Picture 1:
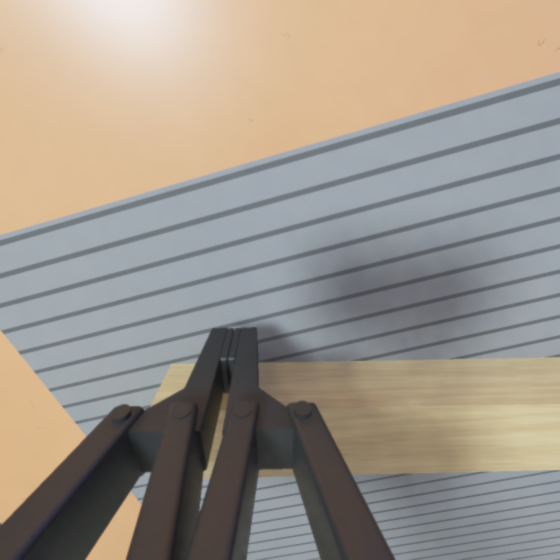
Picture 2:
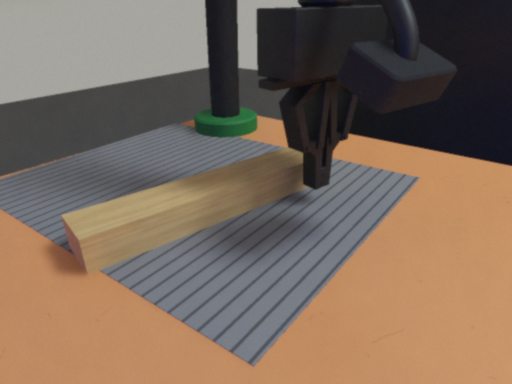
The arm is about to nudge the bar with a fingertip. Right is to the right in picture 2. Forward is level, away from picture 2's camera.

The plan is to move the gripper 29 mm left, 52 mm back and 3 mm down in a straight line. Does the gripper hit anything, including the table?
No.
